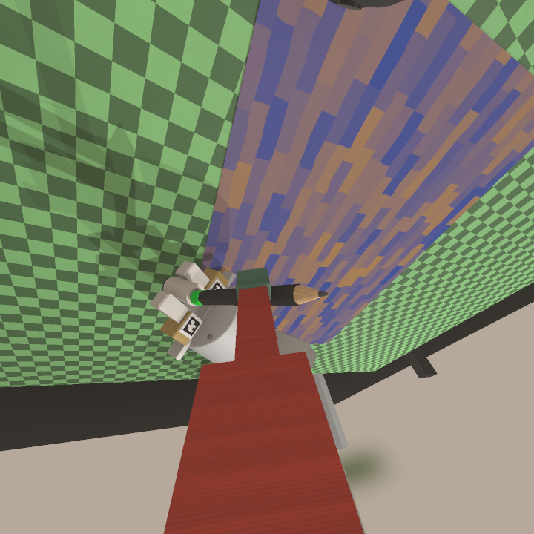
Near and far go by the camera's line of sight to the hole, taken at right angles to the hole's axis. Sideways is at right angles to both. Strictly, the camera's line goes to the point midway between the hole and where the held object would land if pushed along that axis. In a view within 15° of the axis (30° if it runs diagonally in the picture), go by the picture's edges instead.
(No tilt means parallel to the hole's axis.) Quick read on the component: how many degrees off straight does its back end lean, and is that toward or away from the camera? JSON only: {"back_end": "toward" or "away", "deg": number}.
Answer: {"back_end": "toward", "deg": 12.4}
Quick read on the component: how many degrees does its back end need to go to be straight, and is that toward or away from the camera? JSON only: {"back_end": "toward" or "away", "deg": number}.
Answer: {"back_end": "away", "deg": 12.4}
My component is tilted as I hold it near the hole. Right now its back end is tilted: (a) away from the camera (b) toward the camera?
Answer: b
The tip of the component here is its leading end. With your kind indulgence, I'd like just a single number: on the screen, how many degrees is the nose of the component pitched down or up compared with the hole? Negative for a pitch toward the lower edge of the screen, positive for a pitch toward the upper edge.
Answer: -11.6°
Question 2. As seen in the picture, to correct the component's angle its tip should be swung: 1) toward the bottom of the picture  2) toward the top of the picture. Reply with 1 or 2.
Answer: 2
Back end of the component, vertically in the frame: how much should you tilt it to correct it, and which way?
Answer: 11.6°, down
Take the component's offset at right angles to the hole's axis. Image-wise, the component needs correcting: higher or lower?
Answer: Higher
